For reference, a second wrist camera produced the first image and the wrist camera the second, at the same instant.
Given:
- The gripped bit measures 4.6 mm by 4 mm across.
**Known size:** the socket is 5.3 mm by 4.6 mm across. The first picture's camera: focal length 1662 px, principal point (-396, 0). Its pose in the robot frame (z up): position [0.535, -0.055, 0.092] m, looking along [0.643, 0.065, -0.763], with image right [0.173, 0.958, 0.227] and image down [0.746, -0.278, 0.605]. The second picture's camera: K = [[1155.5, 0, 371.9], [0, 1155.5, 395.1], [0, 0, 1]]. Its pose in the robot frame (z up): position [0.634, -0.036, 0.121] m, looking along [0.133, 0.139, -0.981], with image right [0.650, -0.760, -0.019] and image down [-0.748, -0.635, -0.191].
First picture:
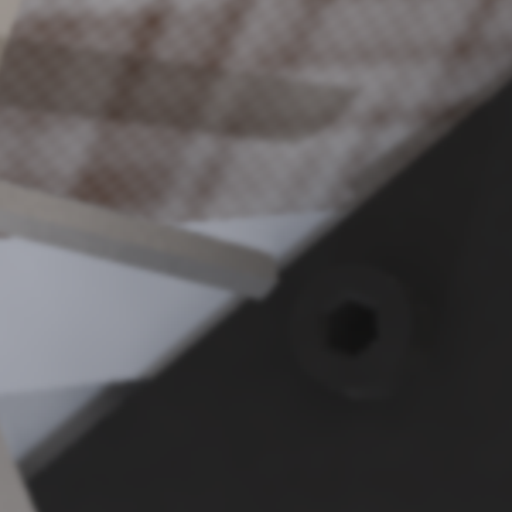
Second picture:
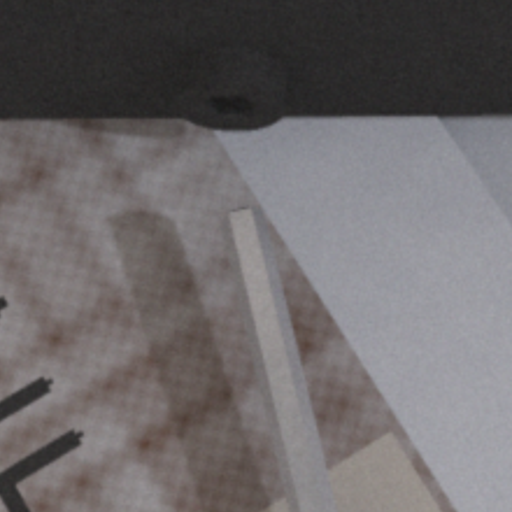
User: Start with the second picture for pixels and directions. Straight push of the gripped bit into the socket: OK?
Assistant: No. Tilt the gripped bit's back end 14.5° left and 2.9° to the near side, pivoting on its tip. Move the gripped bit 1 mm left and 3 mm to the near side. Then guide it straight in.
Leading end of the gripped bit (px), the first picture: (261, 274)
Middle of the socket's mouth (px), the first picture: (348, 325)
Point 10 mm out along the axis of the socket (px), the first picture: (287, 291)
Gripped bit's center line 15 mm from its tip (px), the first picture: (124, 238)
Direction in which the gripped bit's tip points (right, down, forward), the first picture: [0.90, 0.26, 0.36]
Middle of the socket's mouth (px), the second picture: (229, 108)
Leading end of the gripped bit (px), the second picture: (241, 213)
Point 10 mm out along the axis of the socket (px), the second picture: (227, 203)
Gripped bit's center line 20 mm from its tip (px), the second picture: (287, 403)
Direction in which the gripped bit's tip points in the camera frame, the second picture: [-0.24, -0.96, 0.11]
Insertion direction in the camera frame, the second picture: [0.00, -0.98, 0.19]
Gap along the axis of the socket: 10 mm
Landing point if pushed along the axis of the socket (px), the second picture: (243, 120)
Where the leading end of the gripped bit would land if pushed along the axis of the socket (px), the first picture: (321, 307)
